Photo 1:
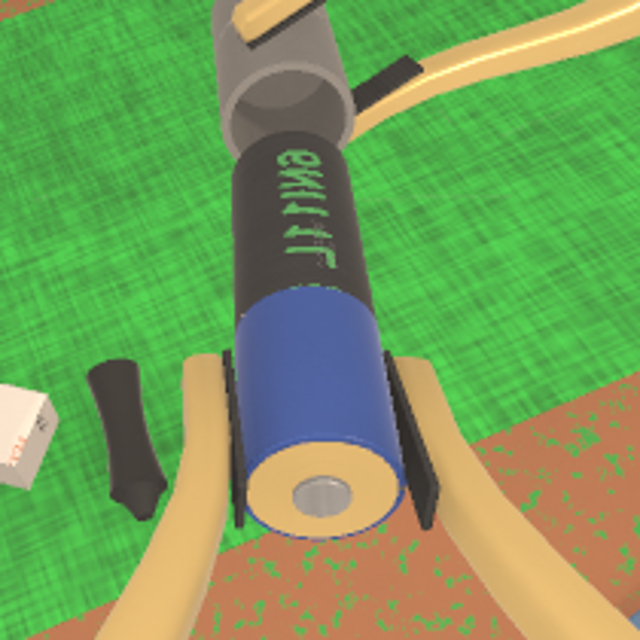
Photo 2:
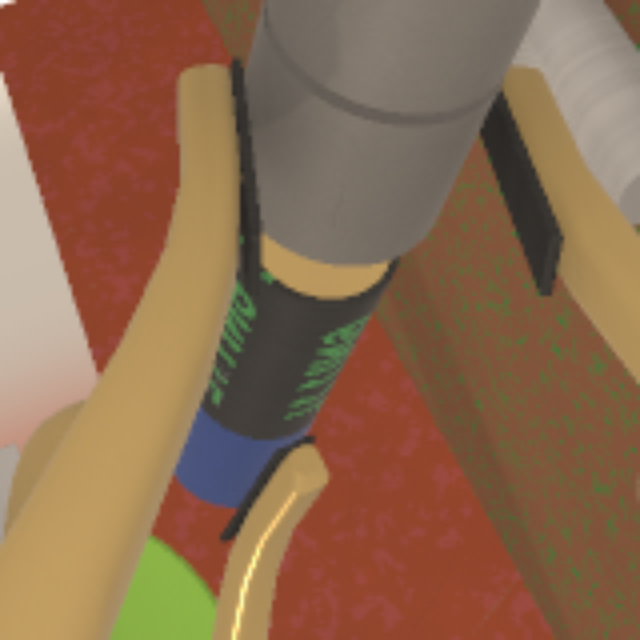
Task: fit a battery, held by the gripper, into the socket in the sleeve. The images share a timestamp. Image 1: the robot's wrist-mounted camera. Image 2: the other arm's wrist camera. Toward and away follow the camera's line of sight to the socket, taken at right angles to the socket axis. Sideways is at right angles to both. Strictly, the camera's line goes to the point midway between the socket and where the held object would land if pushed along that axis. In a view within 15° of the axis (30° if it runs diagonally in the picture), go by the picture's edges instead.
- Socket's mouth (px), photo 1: [288, 123]
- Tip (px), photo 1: [289, 180]
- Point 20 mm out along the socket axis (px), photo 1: [299, 182]
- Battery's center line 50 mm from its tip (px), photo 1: [310, 379]
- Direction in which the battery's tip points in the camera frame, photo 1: [0.05, -0.65, 0.75]
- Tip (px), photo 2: [320, 228]
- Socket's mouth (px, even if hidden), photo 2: [333, 170]
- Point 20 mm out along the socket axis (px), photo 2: [301, 261]
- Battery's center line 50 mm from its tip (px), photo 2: [247, 393]
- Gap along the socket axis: 16 mm
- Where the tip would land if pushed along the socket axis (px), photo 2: [346, 156]
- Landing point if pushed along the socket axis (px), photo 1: [281, 134]
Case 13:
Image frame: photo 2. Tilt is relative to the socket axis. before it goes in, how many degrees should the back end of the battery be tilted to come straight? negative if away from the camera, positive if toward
+2°
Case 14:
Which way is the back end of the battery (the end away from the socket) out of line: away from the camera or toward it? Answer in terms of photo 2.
Away from the camera
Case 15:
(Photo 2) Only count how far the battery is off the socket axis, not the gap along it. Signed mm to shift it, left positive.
1 mm
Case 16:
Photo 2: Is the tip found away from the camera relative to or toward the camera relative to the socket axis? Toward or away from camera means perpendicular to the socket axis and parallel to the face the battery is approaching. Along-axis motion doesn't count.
Away
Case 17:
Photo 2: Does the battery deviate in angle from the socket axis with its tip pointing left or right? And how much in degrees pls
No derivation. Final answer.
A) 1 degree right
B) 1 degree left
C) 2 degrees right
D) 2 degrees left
C
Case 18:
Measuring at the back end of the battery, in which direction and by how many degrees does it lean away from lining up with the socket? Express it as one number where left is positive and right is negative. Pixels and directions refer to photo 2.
+2°
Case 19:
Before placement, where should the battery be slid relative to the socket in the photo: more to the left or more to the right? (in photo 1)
It should be slid more to the right.
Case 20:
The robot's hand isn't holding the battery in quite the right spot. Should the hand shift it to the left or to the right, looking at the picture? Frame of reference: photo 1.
It should shift it to the right.
